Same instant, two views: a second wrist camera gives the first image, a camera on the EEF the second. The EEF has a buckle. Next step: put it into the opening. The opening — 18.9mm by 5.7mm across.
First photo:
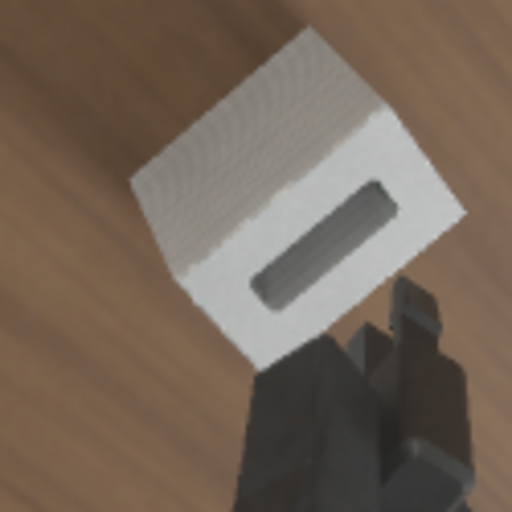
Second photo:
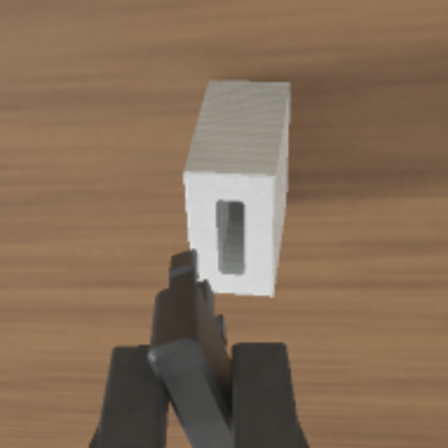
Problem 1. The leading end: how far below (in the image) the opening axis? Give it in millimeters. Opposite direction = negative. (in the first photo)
4.0
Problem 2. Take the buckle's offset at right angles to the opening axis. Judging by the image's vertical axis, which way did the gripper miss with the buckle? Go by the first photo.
Down
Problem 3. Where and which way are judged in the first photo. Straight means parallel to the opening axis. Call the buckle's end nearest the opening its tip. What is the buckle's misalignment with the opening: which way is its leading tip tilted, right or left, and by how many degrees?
Right, 18 degrees
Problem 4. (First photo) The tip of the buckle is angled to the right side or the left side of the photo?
It is angled to the right side.
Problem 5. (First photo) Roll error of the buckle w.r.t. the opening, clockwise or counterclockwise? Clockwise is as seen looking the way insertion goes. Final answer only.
counterclockwise
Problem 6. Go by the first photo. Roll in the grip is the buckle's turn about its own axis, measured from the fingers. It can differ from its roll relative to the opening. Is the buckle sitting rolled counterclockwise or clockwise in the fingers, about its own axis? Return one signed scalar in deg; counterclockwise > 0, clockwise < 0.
19
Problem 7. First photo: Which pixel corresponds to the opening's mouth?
(324, 247)
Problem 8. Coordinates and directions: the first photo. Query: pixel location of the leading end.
(374, 342)
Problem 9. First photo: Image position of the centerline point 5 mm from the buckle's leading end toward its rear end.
(373, 365)
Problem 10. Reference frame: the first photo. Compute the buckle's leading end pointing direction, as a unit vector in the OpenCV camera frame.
[0.01, -0.57, 0.82]
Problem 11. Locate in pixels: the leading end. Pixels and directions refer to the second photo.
(198, 289)
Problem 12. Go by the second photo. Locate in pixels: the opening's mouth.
(231, 239)
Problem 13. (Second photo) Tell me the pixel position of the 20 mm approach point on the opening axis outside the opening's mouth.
(216, 310)
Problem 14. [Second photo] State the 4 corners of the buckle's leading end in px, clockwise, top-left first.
(170, 256), (195, 247), (225, 321), (202, 328)
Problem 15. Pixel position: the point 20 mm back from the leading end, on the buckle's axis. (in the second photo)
(197, 346)
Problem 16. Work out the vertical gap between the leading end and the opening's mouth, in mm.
16.6
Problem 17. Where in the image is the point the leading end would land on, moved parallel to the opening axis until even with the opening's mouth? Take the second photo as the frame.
(211, 231)
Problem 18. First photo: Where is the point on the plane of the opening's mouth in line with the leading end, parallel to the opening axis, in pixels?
(331, 279)
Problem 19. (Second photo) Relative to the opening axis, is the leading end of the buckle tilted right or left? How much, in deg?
6 degrees left
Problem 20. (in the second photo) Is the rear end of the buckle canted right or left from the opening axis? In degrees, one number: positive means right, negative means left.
6
